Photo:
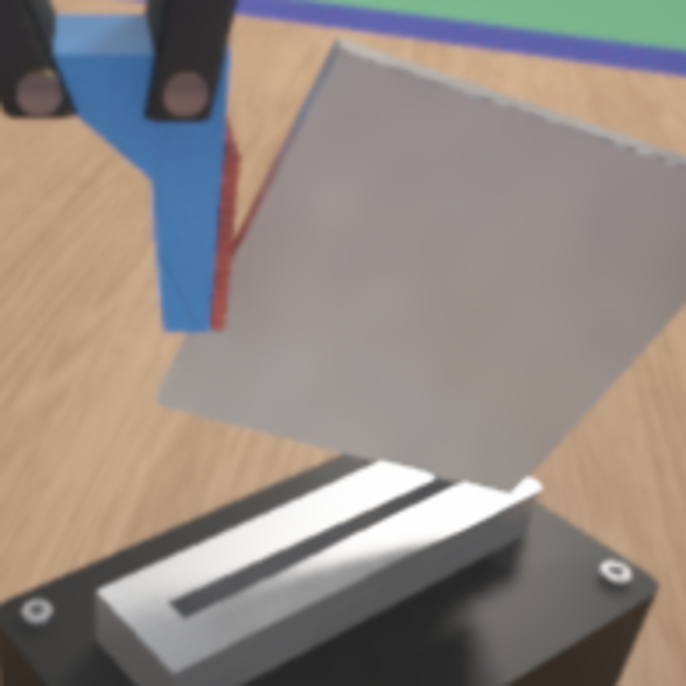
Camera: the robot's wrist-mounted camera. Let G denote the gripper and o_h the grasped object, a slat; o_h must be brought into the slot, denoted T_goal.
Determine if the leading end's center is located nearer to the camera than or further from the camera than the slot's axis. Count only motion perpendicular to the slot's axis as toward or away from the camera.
Further

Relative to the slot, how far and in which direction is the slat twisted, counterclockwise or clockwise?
It's twisted 32° clockwise.

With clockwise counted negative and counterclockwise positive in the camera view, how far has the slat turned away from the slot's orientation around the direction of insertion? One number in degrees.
-32°

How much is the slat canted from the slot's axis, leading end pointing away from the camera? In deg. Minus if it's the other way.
3

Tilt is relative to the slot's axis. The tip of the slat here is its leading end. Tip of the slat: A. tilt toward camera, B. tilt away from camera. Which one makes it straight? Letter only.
A

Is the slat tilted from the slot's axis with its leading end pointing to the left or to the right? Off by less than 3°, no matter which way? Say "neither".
Left

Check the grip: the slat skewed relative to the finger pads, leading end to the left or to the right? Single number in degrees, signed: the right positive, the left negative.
-18

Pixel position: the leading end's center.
(338, 445)

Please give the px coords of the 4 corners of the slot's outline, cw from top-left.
(167, 601), (456, 466), (475, 478), (184, 618)

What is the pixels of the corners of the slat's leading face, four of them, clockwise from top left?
(156, 391), (505, 482), (510, 497), (156, 406)

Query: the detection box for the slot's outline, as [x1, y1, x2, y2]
[167, 466, 475, 618]

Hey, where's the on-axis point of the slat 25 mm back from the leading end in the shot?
(429, 317)

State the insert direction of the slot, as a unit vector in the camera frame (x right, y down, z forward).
[0.00, 0.81, 0.58]

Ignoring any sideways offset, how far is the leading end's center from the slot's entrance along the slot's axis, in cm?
1.2 cm

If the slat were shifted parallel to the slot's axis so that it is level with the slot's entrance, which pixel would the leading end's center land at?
(327, 509)
